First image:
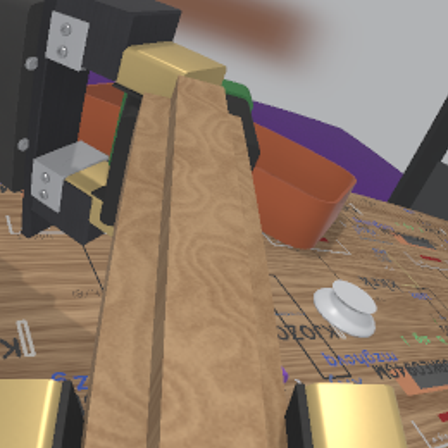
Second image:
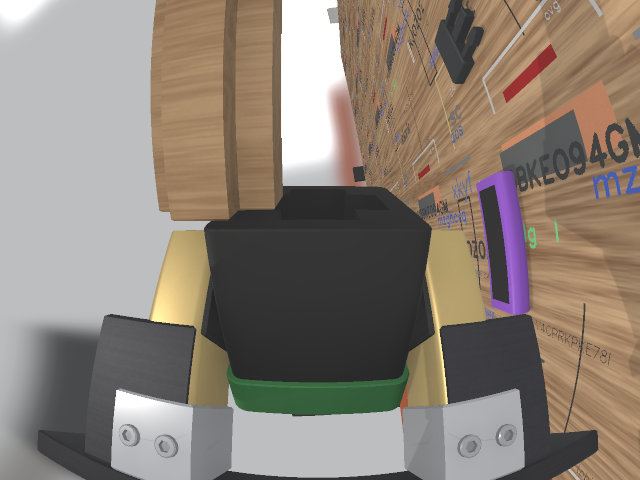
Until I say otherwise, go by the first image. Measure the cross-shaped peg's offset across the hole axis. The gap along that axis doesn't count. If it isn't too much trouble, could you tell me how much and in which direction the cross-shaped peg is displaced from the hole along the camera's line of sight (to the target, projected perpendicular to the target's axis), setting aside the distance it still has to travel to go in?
22.1 mm toward the camera

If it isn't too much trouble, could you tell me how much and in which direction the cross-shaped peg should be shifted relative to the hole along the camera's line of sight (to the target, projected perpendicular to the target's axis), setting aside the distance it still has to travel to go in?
22.1 mm away from the camera

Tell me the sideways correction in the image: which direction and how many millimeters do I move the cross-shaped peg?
Left, 2.6 mm

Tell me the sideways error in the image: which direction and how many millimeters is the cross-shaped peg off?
Right, 2.6 mm

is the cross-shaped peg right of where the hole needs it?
yes
